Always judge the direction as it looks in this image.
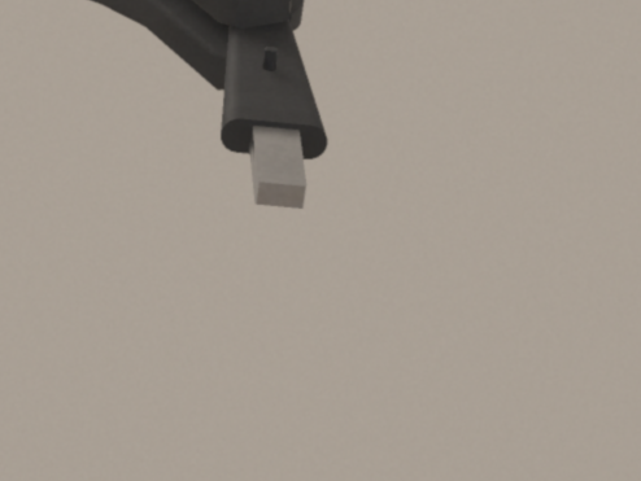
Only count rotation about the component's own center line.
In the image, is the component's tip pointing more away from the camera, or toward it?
Toward
